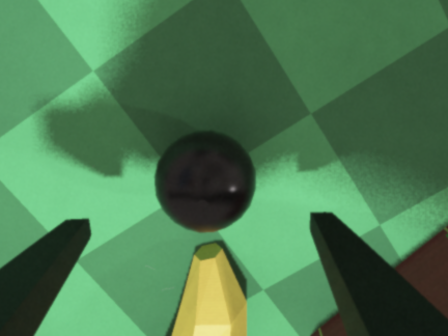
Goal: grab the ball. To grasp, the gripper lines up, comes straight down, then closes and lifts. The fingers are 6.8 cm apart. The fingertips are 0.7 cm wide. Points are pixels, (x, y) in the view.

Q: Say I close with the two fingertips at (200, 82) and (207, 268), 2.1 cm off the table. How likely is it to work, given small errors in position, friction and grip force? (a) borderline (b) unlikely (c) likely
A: c
